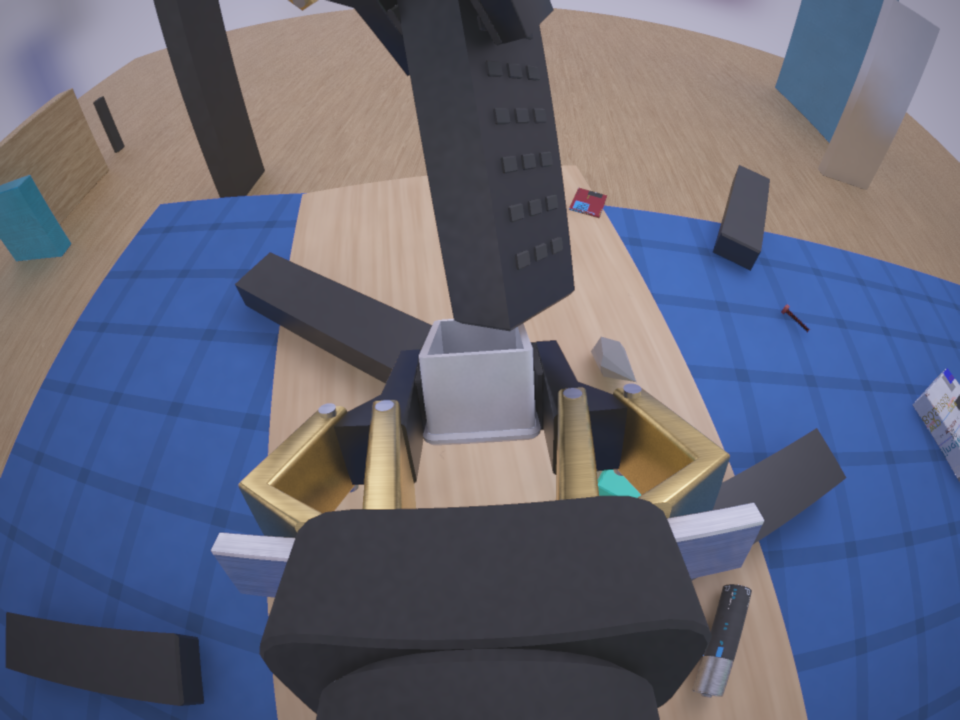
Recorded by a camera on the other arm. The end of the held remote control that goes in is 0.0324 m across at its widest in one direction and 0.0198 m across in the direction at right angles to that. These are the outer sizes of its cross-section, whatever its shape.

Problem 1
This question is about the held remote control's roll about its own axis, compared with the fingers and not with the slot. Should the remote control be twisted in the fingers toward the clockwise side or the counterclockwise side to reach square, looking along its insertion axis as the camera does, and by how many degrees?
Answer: the counterclockwise side, 4 degrees
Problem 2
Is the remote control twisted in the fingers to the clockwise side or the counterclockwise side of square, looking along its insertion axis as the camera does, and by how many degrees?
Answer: the clockwise side, 4 degrees
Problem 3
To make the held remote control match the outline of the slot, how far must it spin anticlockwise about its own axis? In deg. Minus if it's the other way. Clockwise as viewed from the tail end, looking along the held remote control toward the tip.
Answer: 41
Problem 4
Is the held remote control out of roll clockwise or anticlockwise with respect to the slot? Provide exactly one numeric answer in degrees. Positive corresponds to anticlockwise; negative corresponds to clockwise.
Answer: -41
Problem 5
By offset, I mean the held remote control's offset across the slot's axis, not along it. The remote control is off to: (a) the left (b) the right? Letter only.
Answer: b
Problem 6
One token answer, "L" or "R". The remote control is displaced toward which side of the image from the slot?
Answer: R
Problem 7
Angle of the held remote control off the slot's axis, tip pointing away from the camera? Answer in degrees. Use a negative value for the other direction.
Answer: 7
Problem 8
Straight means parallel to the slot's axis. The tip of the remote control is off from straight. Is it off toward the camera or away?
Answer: away
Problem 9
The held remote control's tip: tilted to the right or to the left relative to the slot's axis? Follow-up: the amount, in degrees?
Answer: 5 degrees right
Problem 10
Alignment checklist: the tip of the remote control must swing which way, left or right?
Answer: left
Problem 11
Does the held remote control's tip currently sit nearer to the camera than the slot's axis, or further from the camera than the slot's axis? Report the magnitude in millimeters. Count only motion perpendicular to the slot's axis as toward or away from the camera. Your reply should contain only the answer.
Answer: 1 mm further
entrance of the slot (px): (476,333)
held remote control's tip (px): (517,308)
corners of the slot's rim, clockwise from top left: (440,321), (514,316), (524,348), (427,355)
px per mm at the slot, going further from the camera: 0.9
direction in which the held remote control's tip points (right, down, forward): [0.15, 0.90, 0.41]
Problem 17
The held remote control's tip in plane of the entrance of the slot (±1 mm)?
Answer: no
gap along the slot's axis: 6 mm
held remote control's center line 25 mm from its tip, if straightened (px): (512,221)
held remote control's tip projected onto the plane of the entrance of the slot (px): (518,329)
